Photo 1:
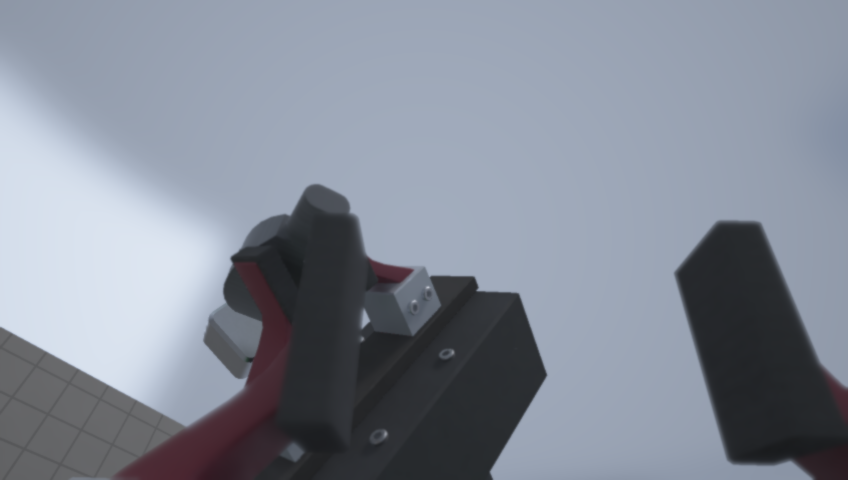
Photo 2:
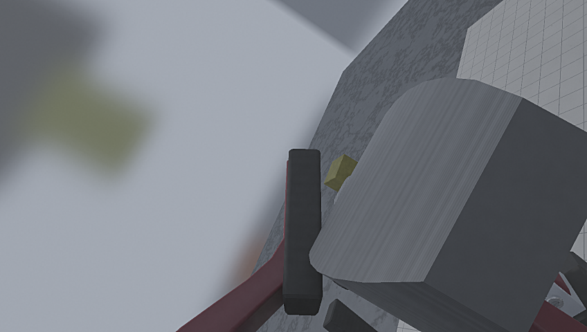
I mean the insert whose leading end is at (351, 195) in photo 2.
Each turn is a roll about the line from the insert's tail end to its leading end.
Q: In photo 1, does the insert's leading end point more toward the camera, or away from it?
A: toward
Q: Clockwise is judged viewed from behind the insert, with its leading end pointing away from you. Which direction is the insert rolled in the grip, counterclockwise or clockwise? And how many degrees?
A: clockwise, 29 deg
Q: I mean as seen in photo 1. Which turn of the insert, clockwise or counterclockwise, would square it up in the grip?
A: clockwise
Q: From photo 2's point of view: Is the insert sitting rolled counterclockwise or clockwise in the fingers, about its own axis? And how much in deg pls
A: clockwise, 29 deg
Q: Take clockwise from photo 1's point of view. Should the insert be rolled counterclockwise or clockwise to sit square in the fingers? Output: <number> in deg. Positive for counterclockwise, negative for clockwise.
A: -29
